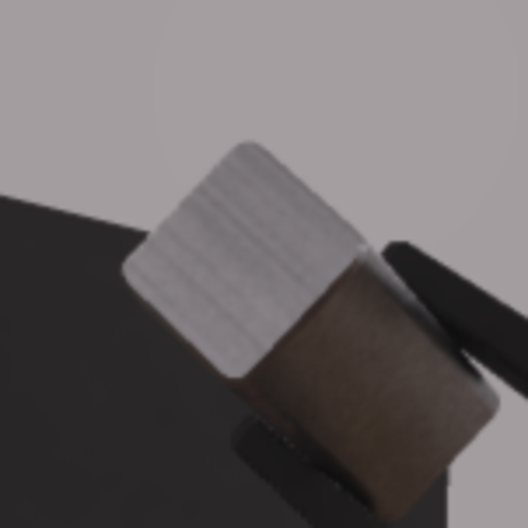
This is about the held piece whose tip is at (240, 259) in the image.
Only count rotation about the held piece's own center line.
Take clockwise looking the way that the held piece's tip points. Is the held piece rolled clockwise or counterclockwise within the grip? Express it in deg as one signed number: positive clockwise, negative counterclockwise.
-4
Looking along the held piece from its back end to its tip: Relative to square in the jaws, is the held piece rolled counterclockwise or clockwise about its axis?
counterclockwise
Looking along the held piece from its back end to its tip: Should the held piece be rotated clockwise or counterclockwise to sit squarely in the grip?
clockwise
